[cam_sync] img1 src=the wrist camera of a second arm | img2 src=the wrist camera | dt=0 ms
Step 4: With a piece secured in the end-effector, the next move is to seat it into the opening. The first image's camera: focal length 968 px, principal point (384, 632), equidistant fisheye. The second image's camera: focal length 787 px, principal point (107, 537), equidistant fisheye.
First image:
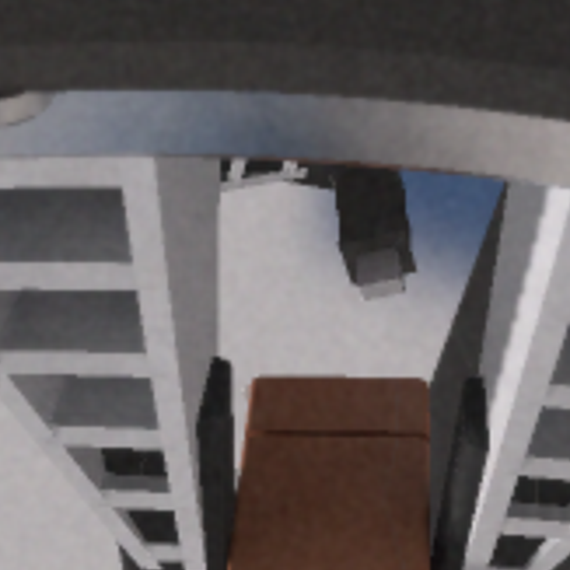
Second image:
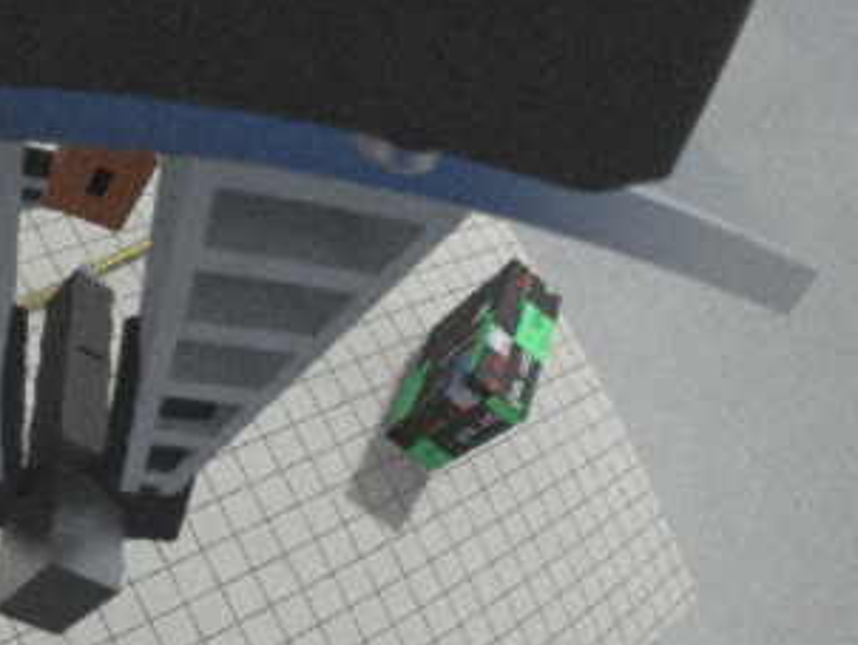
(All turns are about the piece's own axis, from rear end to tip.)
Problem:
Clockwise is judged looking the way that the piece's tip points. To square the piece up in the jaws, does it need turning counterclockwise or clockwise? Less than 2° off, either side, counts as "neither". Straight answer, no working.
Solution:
counterclockwise

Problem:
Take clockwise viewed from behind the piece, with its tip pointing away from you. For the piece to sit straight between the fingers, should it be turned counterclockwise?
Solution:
yes

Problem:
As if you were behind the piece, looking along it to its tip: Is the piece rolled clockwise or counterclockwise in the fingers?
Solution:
clockwise
